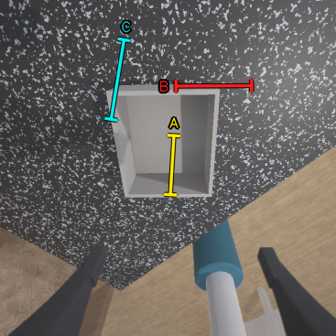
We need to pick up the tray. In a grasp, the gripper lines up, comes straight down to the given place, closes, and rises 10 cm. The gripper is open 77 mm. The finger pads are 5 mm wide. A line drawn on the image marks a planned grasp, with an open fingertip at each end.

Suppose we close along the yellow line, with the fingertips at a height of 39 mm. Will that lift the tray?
Yes
